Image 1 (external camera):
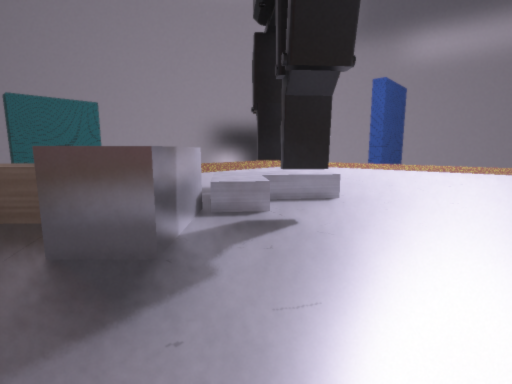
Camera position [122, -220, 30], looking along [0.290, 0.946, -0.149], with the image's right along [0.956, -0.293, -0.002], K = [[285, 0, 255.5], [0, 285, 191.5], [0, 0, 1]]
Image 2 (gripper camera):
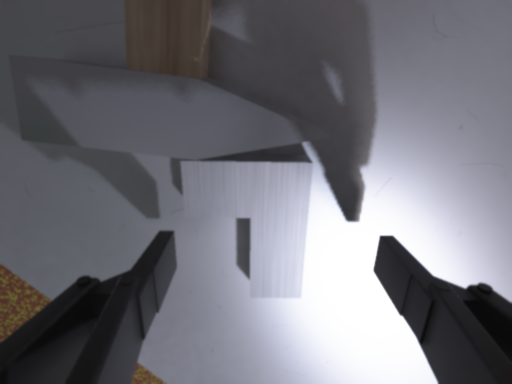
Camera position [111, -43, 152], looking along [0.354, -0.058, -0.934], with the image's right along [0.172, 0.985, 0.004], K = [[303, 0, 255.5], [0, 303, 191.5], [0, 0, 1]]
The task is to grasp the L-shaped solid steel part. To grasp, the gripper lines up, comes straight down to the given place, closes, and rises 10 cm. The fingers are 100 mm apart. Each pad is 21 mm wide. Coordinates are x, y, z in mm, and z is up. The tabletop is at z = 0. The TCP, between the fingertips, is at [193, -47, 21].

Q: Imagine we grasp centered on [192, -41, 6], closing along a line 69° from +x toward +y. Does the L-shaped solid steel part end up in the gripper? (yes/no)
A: no
